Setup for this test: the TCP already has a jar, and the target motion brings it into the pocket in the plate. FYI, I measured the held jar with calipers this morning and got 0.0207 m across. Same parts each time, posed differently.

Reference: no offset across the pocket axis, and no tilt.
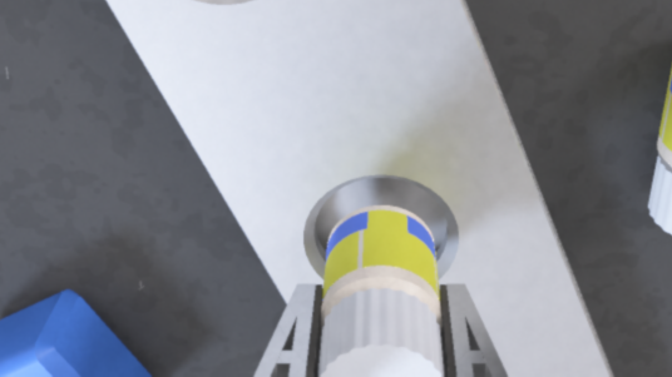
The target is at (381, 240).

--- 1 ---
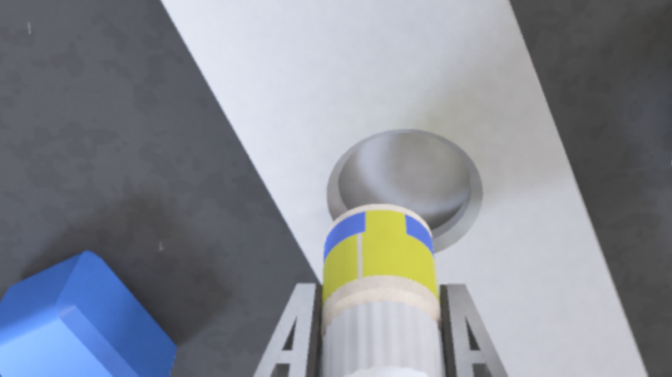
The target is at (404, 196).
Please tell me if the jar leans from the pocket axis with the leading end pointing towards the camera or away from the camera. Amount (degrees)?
8° towards
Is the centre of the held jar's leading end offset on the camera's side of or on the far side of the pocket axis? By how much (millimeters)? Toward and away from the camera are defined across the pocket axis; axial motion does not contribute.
6.2 mm to the far side

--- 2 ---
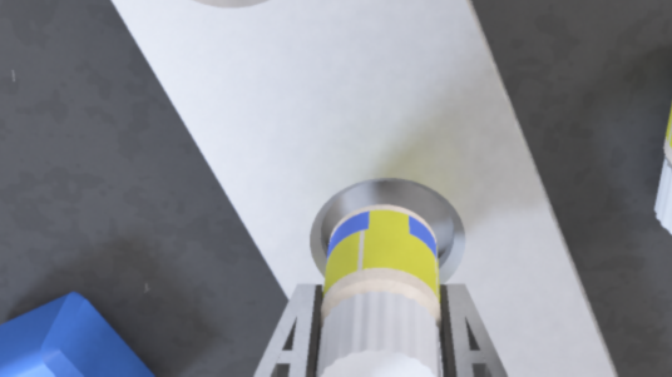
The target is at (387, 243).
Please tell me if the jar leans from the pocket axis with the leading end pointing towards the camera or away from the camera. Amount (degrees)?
2° towards
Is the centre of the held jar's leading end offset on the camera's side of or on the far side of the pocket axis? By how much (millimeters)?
1.0 mm to the camera's side

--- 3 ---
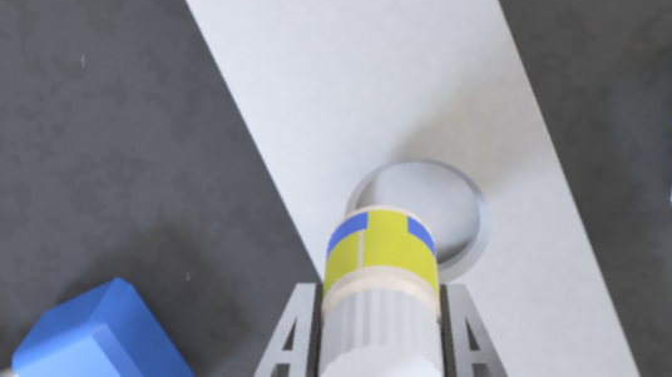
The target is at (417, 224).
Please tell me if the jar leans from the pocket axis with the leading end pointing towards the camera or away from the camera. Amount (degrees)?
8° towards
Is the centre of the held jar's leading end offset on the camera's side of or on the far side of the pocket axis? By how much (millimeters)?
1.6 mm to the camera's side

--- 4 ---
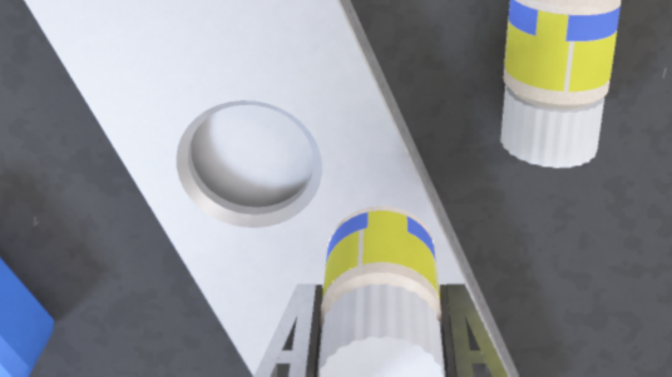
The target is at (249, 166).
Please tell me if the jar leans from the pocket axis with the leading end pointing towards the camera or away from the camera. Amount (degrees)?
0°
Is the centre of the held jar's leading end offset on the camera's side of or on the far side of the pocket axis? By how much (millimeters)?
4.7 mm to the far side

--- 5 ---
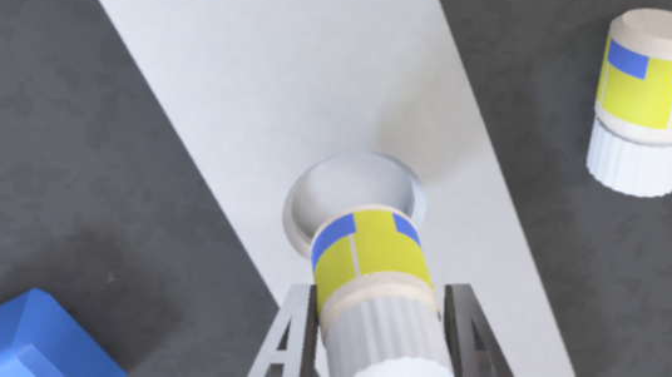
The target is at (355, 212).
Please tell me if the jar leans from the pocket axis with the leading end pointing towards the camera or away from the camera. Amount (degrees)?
5° towards
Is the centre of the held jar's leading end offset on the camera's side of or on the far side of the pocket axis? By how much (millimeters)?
3.3 mm to the camera's side

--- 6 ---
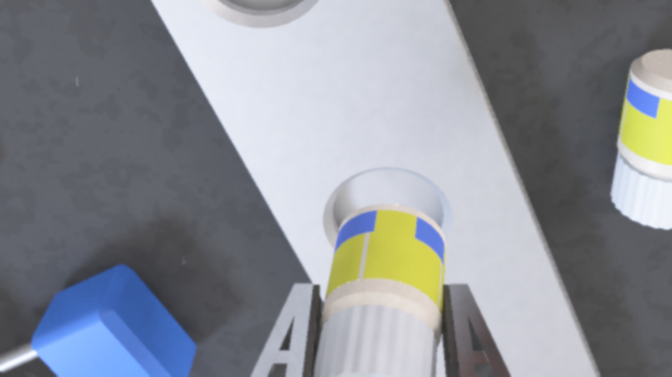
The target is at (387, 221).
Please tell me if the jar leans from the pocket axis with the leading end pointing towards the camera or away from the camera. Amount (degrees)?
10° towards
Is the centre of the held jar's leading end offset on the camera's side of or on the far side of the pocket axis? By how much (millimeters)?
18.2 mm to the camera's side

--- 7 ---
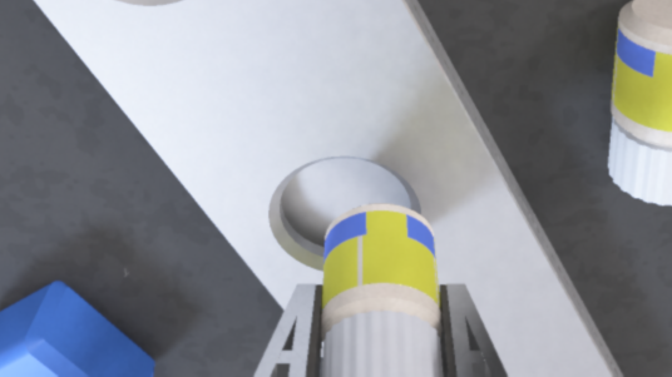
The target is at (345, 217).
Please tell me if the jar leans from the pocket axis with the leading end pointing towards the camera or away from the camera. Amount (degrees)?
9° towards
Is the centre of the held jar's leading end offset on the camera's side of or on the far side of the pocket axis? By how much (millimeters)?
1.6 mm to the camera's side
